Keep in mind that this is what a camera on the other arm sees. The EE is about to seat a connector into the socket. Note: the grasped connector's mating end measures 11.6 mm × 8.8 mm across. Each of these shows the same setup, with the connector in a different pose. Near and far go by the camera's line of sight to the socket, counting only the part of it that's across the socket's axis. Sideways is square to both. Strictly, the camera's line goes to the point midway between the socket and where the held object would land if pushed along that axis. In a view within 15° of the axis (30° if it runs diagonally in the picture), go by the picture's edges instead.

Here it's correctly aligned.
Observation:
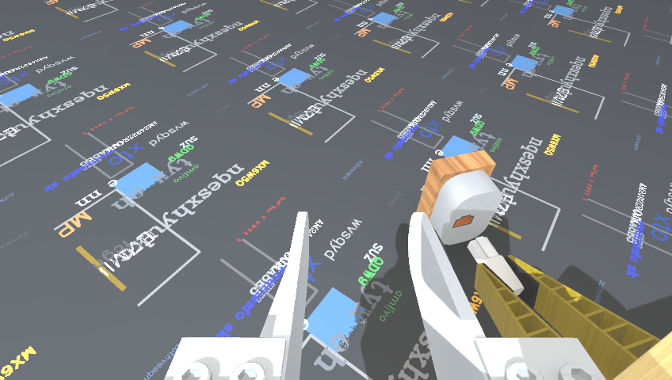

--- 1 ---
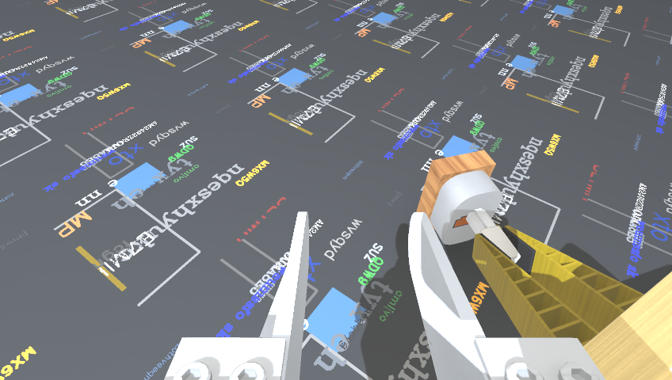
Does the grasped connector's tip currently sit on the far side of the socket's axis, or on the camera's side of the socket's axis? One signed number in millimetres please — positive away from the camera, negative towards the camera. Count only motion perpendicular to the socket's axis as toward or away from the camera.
-1.6
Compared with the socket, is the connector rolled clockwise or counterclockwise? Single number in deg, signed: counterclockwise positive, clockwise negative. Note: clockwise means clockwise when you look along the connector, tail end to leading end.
-4
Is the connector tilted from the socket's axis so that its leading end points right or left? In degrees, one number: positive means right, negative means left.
0
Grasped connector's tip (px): [474, 214]
